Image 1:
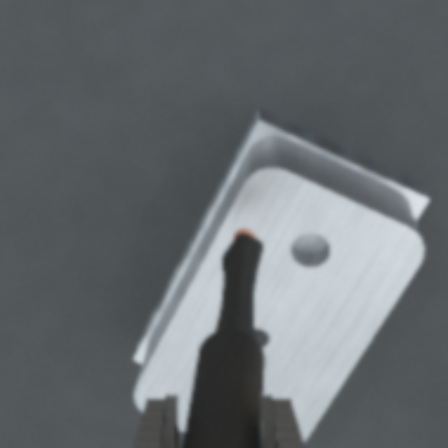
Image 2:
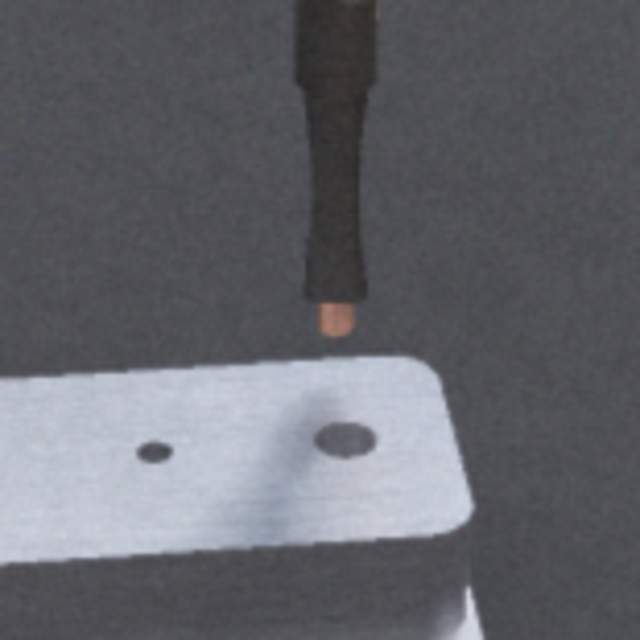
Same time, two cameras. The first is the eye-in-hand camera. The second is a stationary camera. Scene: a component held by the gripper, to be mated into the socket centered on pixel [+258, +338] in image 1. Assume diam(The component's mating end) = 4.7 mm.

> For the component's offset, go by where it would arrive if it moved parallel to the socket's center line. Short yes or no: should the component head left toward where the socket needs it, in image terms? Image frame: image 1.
No
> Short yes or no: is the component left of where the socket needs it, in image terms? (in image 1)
Yes
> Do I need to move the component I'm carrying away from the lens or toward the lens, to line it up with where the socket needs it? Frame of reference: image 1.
I need to move it away from the lens.
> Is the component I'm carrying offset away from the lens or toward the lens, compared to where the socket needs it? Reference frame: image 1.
It's offset toward the lens.
